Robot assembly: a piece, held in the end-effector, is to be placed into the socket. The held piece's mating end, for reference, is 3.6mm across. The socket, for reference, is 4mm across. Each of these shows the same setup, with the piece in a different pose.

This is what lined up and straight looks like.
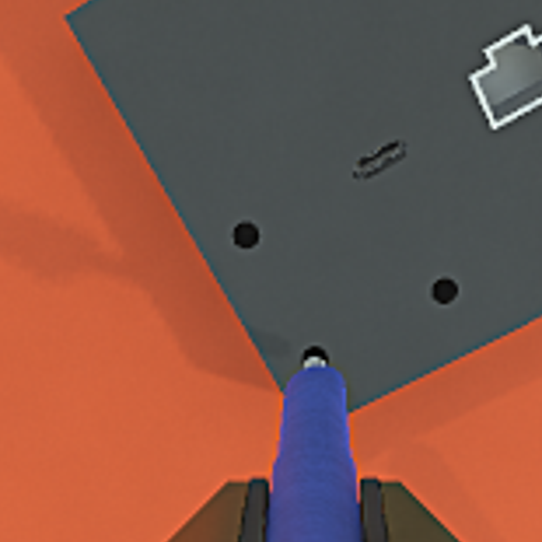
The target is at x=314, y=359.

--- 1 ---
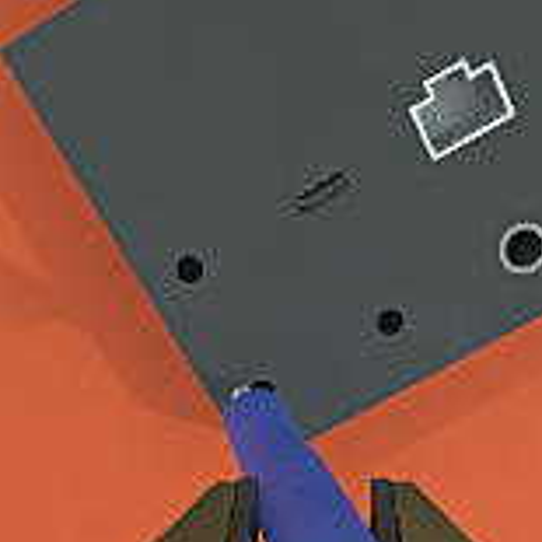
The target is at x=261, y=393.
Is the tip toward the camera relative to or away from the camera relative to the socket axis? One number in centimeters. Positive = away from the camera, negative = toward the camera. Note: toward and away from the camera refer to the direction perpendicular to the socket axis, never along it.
0.03
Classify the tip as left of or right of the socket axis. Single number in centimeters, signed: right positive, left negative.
-0.30
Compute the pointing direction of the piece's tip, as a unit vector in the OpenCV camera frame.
[-0.15, -0.33, 0.93]

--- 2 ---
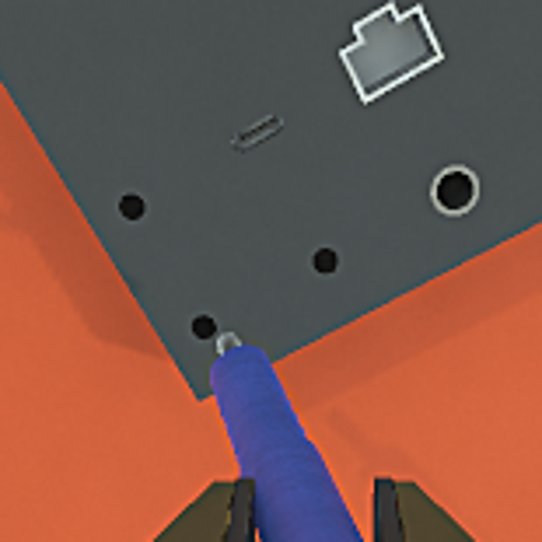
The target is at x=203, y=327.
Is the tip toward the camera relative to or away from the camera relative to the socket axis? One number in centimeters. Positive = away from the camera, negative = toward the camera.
-0.29
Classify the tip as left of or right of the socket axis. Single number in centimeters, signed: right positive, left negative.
0.44
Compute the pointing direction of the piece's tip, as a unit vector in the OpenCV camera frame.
[-0.19, -0.49, 0.85]

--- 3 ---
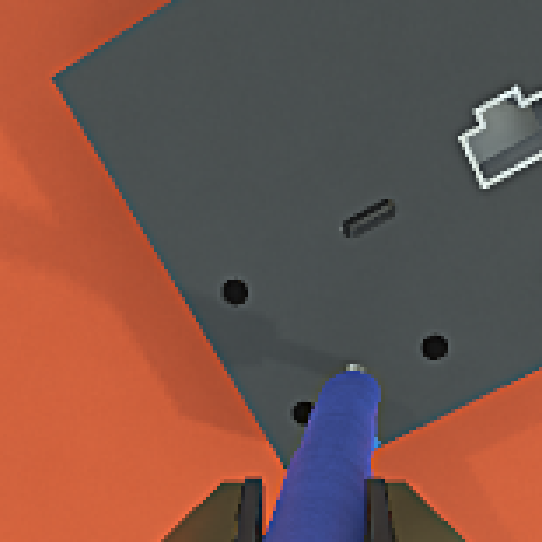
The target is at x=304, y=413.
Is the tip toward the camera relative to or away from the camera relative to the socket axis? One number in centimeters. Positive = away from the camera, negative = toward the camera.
-0.64
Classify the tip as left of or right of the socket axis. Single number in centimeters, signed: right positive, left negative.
0.82
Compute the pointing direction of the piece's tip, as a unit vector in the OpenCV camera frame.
[0.14, -0.40, 0.90]

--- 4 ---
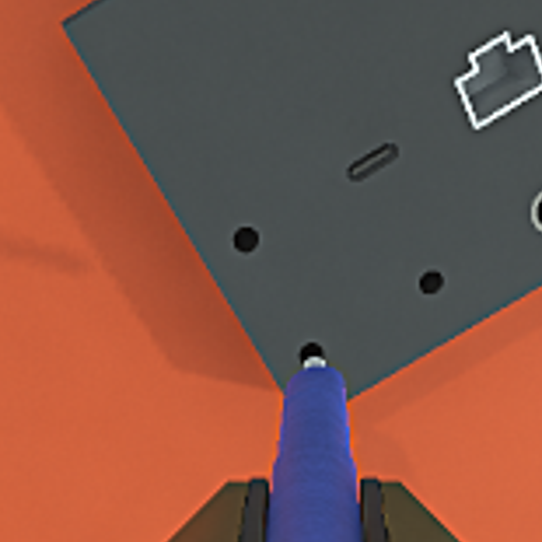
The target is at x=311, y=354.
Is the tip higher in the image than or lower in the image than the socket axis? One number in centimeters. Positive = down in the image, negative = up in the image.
-0.16
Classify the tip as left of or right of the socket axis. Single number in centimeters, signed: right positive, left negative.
-0.19
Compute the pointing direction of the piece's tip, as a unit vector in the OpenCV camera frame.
[0.04, -0.43, 0.90]

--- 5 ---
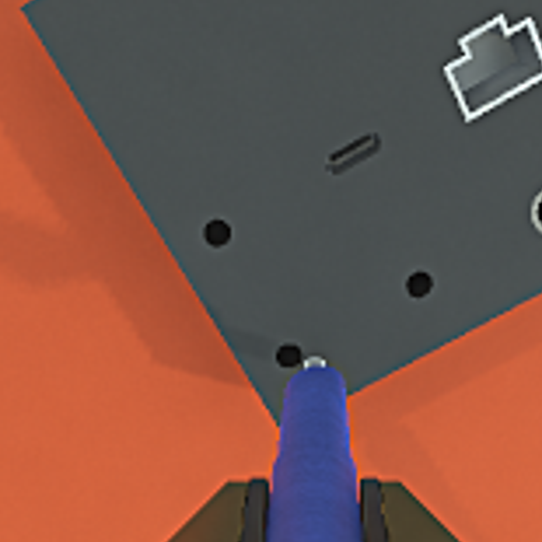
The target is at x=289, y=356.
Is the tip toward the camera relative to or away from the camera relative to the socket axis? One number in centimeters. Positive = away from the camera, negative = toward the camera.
0.21
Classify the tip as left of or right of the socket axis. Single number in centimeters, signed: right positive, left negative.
0.35
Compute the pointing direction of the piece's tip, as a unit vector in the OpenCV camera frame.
[0.04, -0.43, 0.90]

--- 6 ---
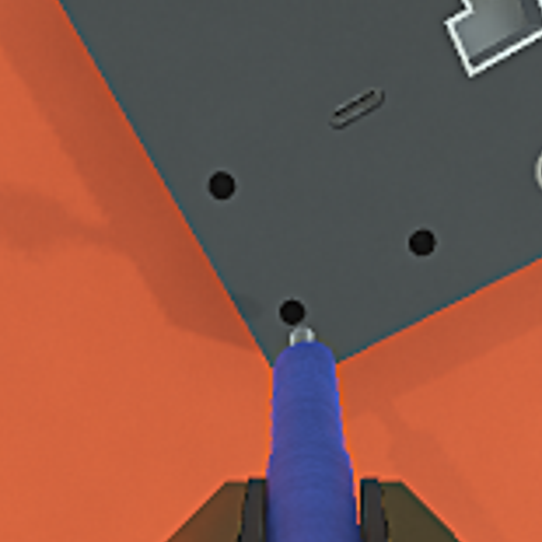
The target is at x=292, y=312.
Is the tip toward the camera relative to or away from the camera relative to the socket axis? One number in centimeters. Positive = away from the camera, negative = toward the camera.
0.20
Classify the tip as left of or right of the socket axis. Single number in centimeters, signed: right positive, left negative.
0.18
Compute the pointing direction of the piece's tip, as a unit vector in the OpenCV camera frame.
[0.00, -0.51, 0.86]

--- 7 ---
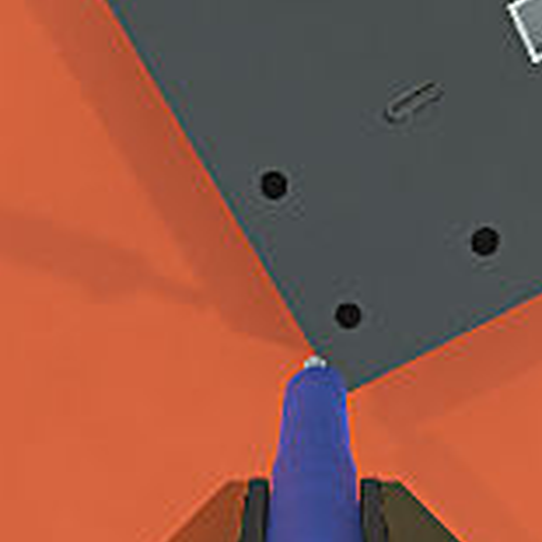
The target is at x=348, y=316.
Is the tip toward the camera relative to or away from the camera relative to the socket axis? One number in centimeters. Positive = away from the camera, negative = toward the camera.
0.94
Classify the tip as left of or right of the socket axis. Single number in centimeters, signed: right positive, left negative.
-0.26
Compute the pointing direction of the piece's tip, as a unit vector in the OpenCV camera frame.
[0.04, -0.43, 0.90]
